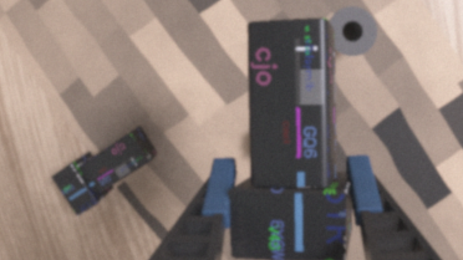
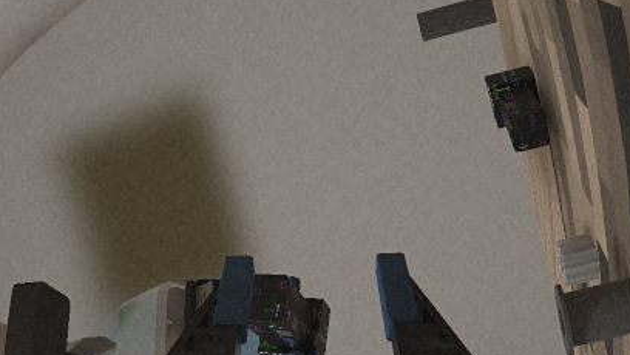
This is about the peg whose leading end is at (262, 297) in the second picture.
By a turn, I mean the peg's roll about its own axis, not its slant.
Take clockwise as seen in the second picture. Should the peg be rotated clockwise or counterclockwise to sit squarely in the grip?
Counterclockwise
